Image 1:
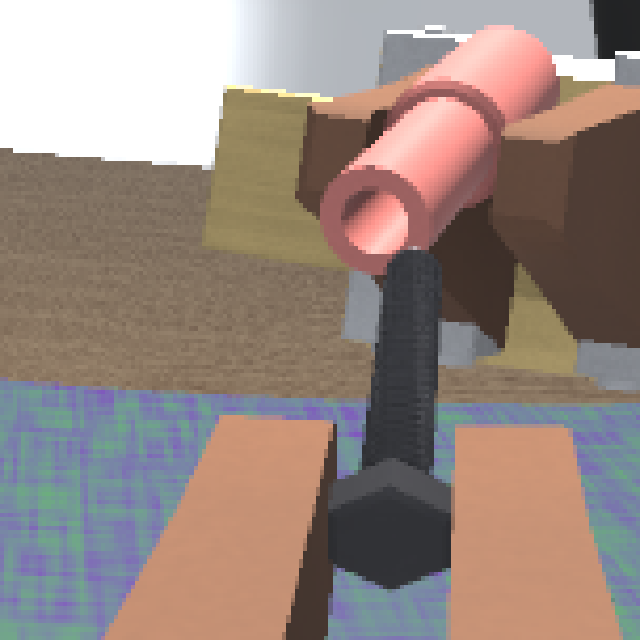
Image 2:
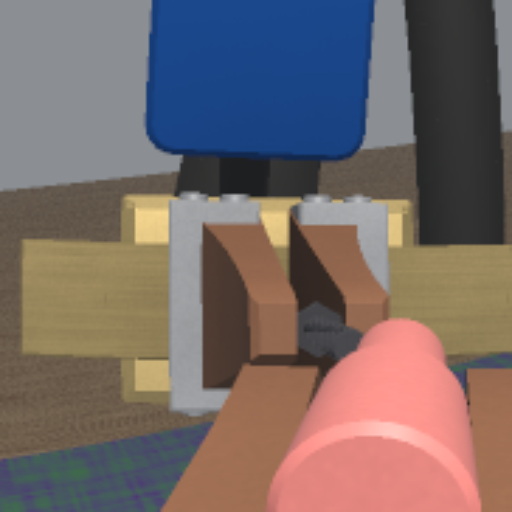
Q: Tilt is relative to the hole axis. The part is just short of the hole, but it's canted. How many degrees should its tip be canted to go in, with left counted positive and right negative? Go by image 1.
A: -14°
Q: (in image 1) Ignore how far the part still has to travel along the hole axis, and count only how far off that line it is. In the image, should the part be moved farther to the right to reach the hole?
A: No
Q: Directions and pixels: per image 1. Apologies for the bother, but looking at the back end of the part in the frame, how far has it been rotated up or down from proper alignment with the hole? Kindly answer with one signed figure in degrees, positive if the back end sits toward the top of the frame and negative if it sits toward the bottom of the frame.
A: -7°
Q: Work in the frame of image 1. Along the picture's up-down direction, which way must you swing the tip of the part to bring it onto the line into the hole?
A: Downward
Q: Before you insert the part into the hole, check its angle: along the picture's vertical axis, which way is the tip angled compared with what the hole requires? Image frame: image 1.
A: Up
